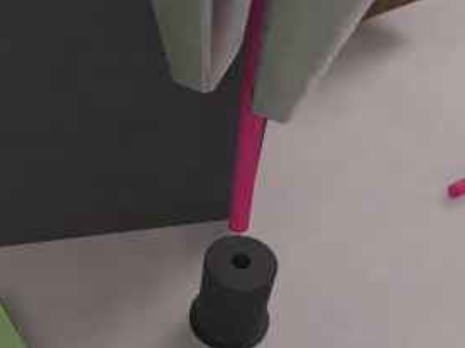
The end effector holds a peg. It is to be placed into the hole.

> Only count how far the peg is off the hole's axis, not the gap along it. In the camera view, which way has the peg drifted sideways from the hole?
To the left
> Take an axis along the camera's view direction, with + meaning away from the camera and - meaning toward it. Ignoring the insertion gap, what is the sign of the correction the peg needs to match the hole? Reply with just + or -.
-
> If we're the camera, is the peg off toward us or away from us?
away from us
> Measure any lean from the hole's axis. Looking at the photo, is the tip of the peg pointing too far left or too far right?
It's pointing too far right.
